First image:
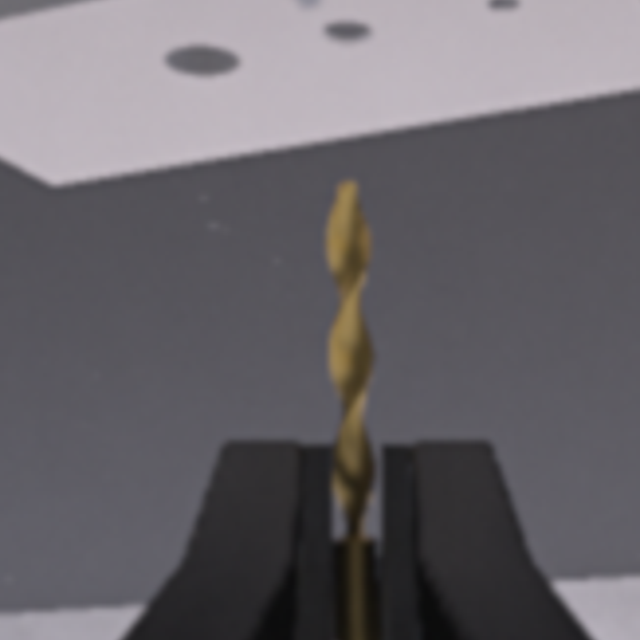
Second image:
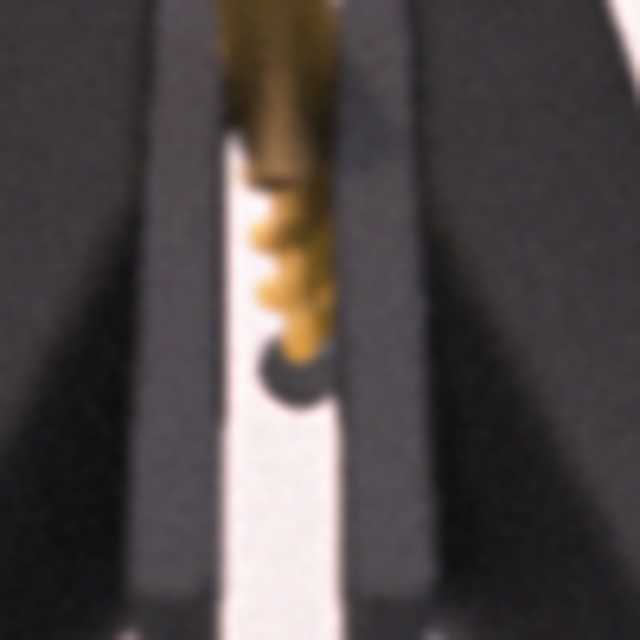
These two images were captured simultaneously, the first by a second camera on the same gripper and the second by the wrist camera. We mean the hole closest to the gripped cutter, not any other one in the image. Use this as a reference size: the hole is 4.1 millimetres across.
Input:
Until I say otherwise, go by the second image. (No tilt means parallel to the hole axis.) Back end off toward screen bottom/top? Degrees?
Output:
Toward screen top, 2°
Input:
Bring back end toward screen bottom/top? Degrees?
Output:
Toward screen bottom, 2°
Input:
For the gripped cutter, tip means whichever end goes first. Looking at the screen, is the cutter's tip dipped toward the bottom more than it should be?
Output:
Yes
